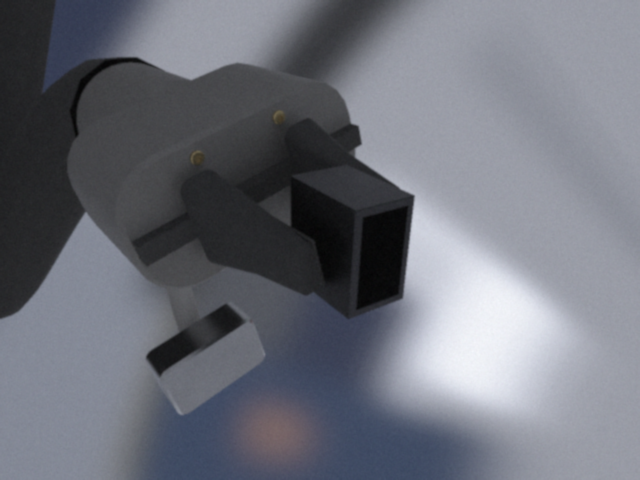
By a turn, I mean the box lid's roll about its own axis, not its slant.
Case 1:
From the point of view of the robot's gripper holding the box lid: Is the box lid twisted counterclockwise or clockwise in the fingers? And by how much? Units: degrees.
Counterclockwise, 17°
